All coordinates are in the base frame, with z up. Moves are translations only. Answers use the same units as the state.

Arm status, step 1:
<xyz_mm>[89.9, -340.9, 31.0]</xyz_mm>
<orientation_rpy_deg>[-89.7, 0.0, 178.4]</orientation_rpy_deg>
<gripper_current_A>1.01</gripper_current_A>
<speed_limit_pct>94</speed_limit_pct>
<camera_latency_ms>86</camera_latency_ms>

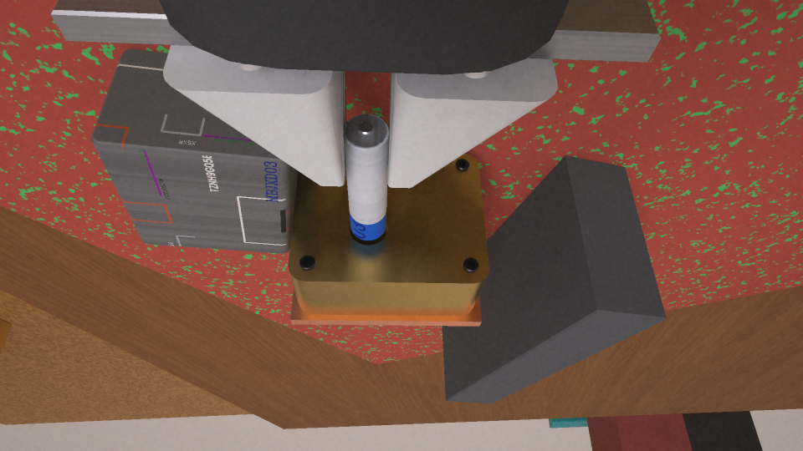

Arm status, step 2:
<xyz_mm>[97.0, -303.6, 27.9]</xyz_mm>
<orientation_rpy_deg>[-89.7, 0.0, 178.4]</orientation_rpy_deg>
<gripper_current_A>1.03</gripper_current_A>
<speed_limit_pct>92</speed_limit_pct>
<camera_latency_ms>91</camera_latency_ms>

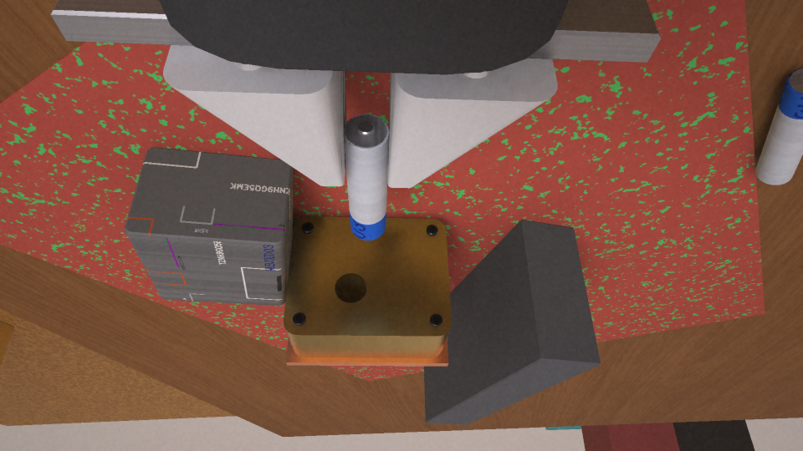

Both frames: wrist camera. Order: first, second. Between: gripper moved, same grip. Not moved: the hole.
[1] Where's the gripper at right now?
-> [97.0, -303.6, 27.9]
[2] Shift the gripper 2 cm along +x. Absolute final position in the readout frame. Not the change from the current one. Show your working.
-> Now at [97.0, -303.6, 27.9]
Move by [20.0, 0.0, 0.0]
x: 97.0 + 20.0 = 117.0
y: -303.6 + 0.0 = -303.6
z: 27.9 + 0.0 = 27.9
Final answer: [117.0, -303.6, 27.9]
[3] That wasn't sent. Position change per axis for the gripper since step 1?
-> [7.1, 37.3, -3.1]
